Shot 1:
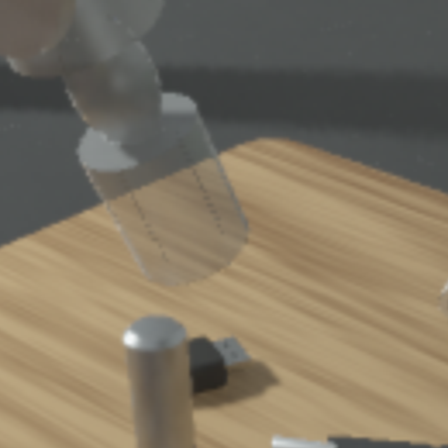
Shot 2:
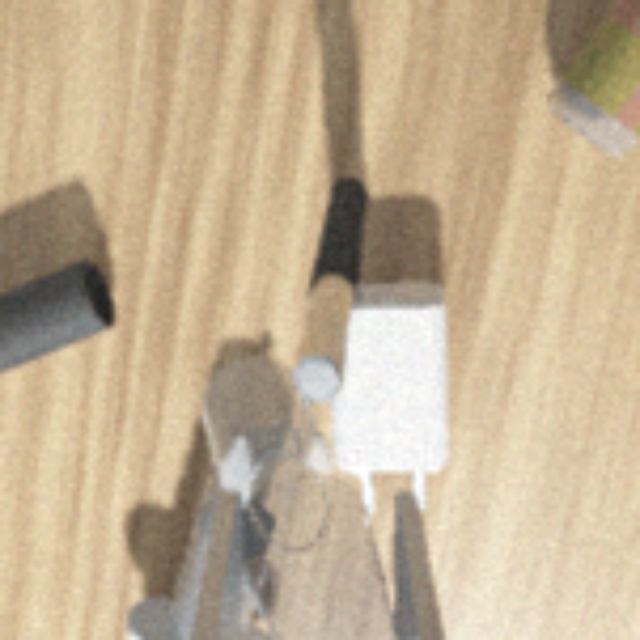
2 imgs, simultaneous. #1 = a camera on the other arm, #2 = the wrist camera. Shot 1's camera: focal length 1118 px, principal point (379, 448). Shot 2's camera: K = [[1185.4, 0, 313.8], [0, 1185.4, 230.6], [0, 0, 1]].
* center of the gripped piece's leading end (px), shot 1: (195, 247)
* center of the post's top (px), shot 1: (154, 327)
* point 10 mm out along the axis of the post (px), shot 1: (147, 253)
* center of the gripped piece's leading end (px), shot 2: (250, 397)
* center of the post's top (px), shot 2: (318, 381)
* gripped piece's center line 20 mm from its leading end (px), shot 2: (281, 483)
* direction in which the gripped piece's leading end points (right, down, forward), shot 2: [-0.25, -0.42, 0.88]
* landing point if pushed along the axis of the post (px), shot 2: (255, 379)
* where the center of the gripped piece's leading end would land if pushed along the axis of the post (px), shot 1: (198, 295)

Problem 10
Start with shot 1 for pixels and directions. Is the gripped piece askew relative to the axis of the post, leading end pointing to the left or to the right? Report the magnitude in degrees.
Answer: right, 19°

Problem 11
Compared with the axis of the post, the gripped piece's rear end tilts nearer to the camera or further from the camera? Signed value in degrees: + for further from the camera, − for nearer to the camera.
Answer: -8

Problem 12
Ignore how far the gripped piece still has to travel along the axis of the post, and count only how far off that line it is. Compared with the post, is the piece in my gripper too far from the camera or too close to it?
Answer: It's too far from the camera.

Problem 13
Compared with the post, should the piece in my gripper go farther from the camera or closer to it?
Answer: It should go closer to the camera.

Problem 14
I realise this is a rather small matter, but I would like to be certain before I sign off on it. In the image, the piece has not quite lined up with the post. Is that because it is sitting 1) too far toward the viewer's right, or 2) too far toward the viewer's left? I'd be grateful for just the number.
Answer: 1

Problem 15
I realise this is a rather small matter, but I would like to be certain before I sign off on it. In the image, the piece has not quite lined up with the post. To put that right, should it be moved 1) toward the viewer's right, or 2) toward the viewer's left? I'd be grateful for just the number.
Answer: 2

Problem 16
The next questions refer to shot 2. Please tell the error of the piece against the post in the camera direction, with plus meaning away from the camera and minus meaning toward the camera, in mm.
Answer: +2.0 mm

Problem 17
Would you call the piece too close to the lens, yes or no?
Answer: No
